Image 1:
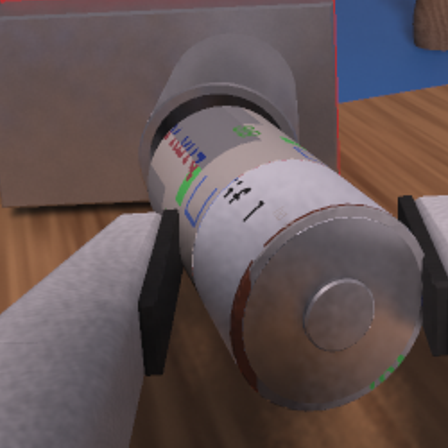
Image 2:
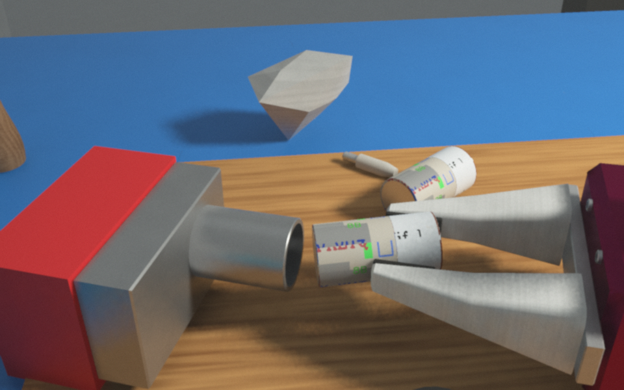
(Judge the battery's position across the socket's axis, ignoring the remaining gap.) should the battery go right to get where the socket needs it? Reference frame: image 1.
no
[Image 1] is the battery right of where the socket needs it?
yes
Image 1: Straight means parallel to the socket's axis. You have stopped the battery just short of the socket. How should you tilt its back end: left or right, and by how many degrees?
Left, 19°
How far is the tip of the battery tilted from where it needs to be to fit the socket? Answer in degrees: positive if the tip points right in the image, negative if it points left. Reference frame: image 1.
-19°
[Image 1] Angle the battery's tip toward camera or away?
toward
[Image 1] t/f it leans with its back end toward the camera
true
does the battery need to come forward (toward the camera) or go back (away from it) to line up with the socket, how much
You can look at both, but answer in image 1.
back, 0.8 mm
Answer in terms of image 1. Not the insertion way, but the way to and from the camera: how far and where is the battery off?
0.8 mm too close to the camera
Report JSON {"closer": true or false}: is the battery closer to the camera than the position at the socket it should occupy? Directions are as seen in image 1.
{"closer": true}
